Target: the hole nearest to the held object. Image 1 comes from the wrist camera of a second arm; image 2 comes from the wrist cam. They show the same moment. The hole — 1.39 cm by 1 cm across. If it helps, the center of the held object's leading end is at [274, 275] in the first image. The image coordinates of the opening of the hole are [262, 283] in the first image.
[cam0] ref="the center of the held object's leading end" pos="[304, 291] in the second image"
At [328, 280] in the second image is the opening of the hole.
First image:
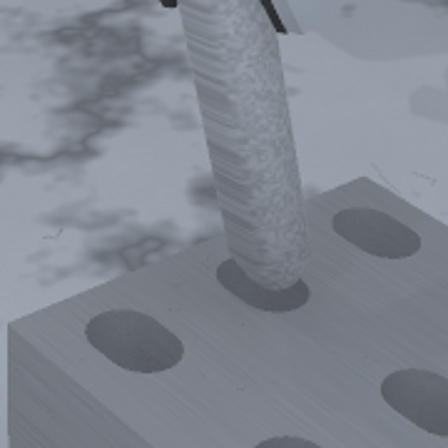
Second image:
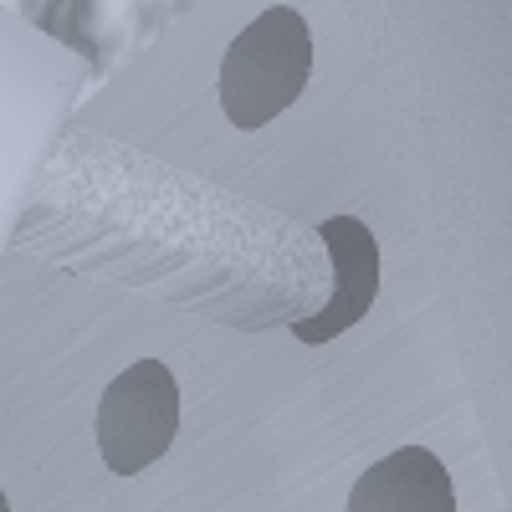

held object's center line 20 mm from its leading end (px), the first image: [249, 141]
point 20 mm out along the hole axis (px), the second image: [150, 276]
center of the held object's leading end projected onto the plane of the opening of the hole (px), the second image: [319, 291]
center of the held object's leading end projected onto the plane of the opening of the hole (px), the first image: [272, 287]

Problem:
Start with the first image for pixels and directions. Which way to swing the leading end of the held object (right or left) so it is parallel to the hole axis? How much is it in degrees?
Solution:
15.7° left

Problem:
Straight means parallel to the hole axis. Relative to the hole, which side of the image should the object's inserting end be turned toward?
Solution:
Left

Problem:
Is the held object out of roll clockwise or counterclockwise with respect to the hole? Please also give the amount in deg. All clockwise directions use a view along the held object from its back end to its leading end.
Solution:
5.8° clockwise

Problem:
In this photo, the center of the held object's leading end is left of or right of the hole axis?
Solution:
right

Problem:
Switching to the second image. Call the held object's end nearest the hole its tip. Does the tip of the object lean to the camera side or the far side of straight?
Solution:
It leans to the far side, by 5.4°.
